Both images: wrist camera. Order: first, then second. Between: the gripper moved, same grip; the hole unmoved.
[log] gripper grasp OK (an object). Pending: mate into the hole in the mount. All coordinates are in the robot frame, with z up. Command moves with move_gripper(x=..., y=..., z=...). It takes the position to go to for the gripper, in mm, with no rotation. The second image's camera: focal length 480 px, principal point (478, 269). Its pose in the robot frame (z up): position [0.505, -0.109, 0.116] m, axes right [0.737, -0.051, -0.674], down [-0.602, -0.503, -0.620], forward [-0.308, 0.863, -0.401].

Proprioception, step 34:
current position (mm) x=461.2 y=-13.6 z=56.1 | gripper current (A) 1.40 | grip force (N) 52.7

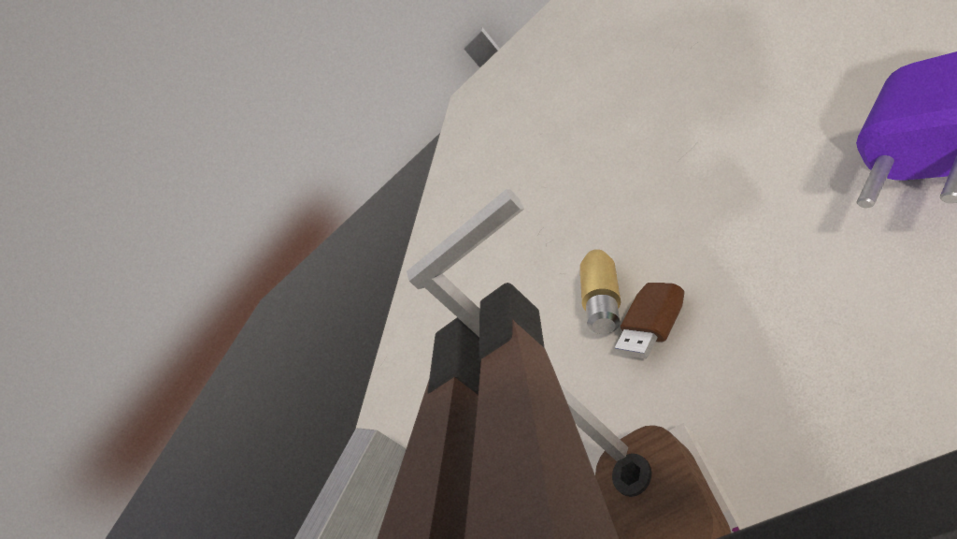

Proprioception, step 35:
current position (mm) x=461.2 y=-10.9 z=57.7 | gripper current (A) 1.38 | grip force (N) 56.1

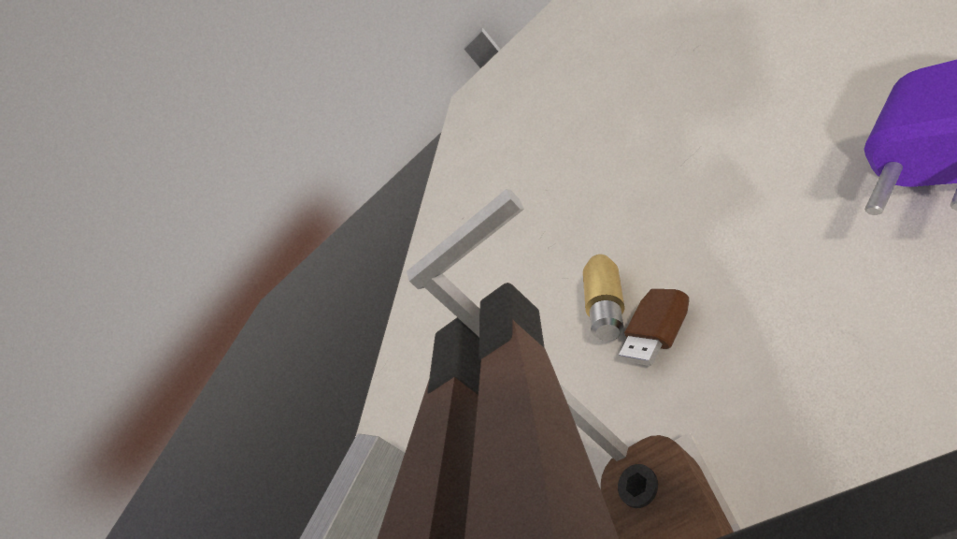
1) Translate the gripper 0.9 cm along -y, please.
move_gripper(x=461.2, y=-19.9, z=57.7)

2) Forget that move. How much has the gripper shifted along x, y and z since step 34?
x=0.0 y=2.7 z=1.6
